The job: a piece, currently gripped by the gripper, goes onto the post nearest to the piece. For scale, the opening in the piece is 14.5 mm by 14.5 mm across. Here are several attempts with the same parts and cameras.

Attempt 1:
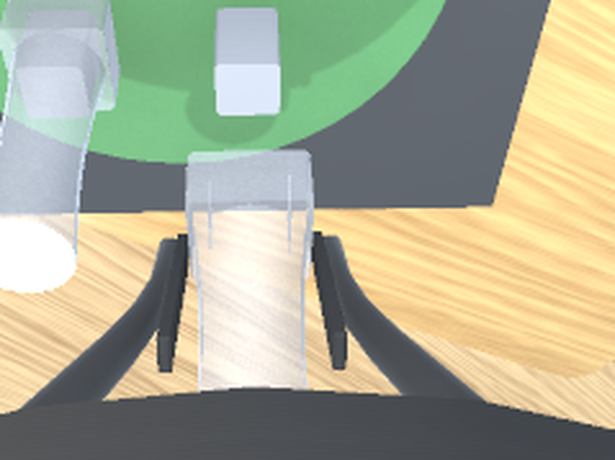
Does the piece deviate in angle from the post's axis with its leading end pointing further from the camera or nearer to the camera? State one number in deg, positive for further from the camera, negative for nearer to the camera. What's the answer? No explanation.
0

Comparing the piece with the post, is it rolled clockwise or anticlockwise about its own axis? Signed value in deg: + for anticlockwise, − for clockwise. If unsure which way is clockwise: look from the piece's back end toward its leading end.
0

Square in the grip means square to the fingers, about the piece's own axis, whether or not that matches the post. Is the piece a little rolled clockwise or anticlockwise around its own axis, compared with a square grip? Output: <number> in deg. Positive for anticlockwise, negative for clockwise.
0

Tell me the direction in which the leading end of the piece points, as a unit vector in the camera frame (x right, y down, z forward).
[-0.02, -0.74, 0.67]

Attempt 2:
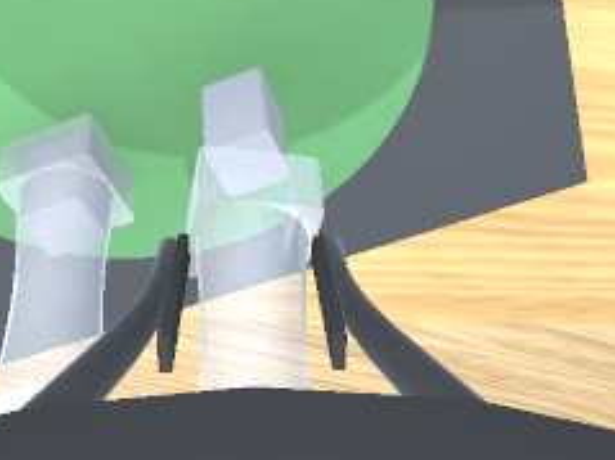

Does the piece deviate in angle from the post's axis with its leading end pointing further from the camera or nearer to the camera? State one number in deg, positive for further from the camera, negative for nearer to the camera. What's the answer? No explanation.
-1

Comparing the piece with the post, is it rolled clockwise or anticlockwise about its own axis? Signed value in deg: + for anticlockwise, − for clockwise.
-31

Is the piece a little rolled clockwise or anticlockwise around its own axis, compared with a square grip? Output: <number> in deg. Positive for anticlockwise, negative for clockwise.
-10

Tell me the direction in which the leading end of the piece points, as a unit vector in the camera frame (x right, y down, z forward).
[-0.02, -0.74, 0.67]

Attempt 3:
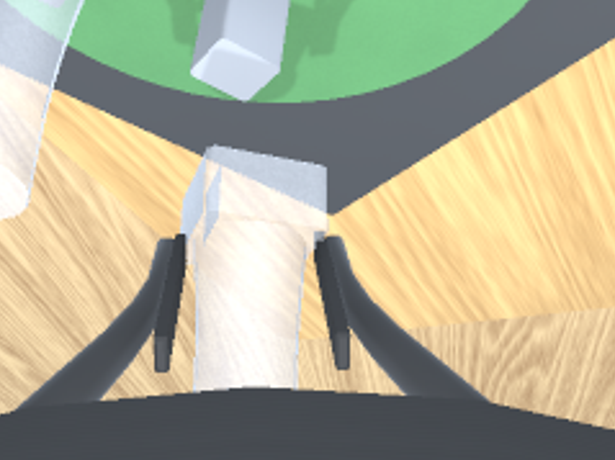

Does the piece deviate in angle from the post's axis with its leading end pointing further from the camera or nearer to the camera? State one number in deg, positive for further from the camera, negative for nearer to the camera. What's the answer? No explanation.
-2

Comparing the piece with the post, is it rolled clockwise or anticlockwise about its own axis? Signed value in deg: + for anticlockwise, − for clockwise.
15

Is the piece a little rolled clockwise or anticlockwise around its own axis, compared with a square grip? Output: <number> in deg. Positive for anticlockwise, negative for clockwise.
-17

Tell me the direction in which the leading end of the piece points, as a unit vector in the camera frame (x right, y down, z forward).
[0.03, -0.89, 0.46]

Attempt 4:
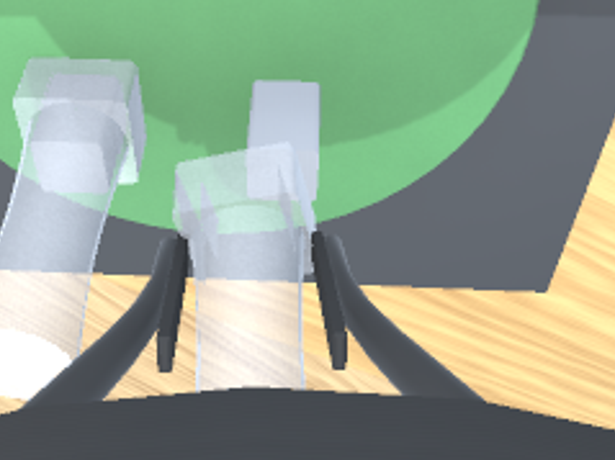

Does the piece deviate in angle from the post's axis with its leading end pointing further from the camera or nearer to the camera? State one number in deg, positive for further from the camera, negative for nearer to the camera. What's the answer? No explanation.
0

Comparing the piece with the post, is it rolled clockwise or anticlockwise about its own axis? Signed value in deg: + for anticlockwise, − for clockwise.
14

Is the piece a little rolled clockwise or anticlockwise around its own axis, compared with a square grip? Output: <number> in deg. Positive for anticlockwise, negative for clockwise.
14

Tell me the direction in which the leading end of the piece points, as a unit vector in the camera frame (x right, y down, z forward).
[-0.02, -0.74, 0.67]

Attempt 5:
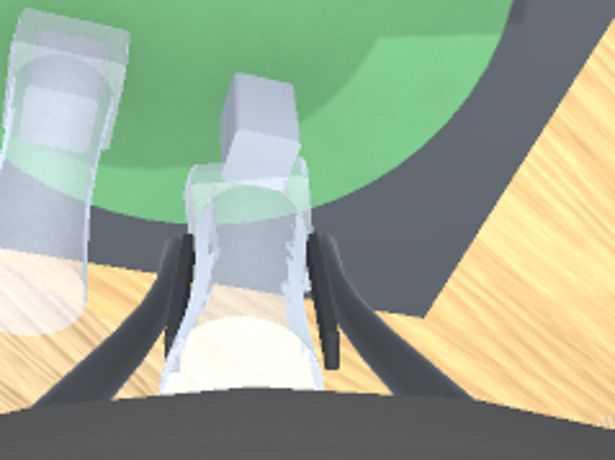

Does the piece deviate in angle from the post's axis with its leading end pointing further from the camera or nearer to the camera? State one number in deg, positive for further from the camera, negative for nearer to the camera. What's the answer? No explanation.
24

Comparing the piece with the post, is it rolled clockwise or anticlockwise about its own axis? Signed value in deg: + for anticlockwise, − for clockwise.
21

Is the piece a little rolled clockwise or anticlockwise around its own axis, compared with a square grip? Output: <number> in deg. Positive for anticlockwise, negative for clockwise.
4

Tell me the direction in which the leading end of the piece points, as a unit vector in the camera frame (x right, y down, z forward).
[0.02, -0.35, 0.94]
